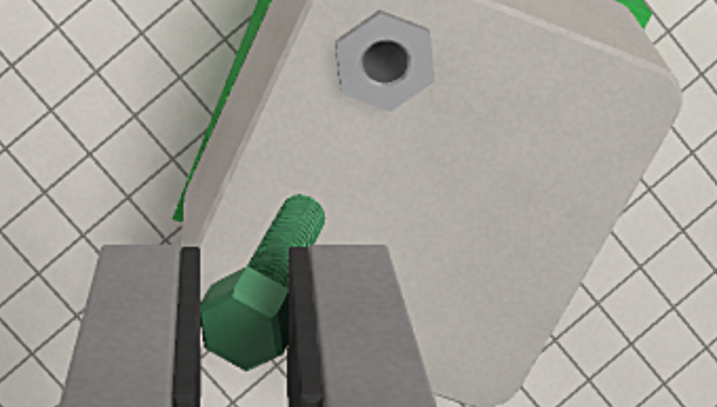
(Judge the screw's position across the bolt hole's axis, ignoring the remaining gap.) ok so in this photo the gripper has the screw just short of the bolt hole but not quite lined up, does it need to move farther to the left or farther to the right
farther to the right
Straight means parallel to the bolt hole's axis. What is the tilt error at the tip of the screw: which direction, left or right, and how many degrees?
Right, 18°
